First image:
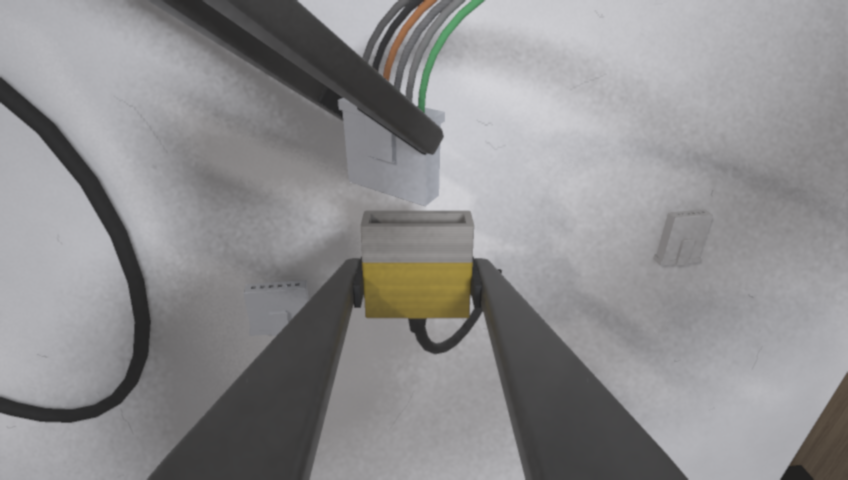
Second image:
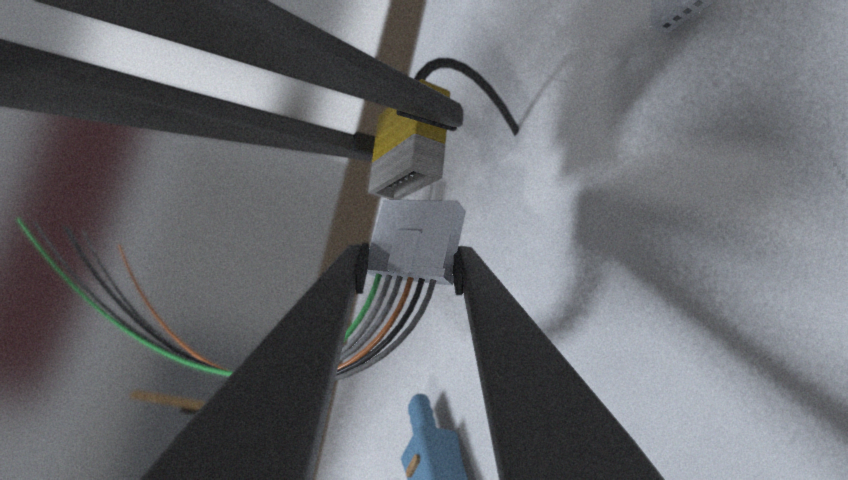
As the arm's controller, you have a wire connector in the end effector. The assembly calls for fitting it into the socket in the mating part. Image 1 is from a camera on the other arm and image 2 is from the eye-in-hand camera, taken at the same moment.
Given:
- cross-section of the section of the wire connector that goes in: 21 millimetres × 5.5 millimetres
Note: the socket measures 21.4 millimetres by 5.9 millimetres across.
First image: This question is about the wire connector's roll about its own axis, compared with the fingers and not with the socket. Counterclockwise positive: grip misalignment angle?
+27°
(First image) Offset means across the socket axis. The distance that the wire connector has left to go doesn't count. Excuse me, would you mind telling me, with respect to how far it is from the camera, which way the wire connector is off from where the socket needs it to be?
Too far from the camera
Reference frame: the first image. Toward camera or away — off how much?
3.9 mm away from the camera.
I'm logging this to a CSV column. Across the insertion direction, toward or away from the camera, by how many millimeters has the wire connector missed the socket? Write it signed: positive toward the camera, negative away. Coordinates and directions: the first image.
-3.9
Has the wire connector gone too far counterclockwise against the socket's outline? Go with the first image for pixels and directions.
No
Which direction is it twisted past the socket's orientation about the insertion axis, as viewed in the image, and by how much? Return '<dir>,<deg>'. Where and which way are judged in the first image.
clockwise,33
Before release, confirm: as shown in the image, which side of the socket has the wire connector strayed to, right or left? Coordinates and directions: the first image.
Left
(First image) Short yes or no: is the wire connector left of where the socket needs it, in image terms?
Yes
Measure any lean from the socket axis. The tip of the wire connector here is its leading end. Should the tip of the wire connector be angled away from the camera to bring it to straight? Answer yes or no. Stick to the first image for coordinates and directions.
no
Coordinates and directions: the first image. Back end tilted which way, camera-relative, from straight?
Toward the camera.
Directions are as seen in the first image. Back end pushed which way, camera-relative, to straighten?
Away from the camera.
